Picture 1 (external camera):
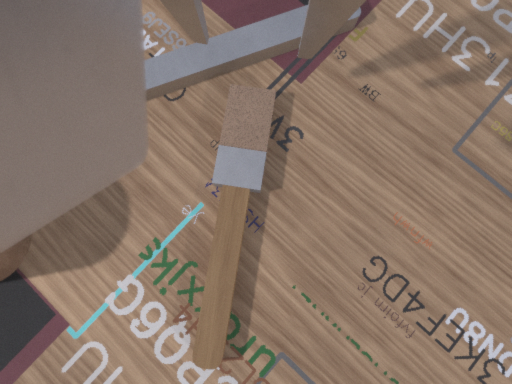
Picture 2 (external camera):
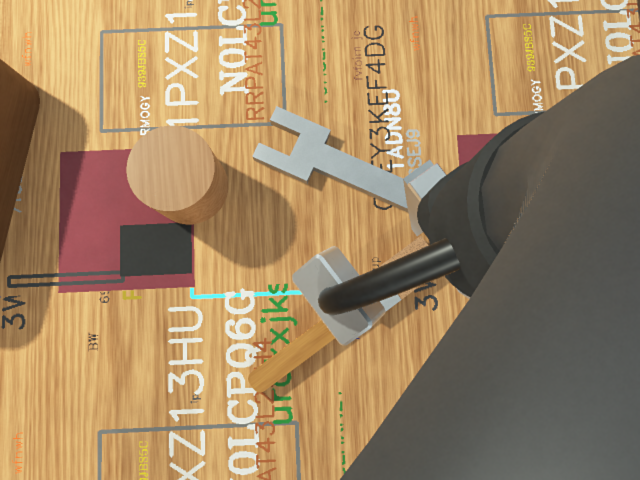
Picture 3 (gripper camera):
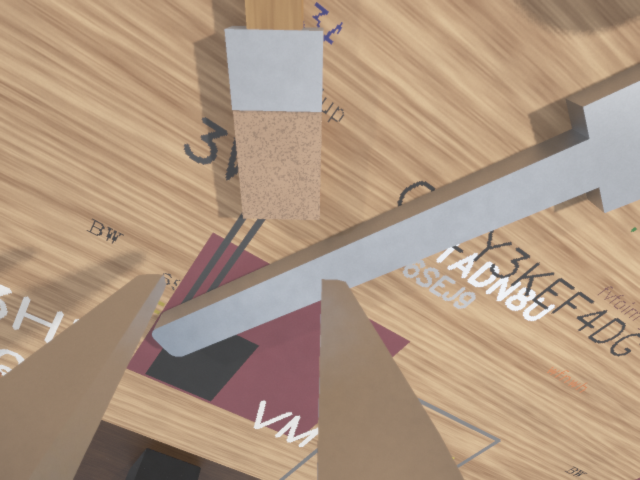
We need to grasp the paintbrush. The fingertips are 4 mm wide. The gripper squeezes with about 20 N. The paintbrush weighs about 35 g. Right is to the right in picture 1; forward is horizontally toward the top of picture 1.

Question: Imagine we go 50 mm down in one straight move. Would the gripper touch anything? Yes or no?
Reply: No
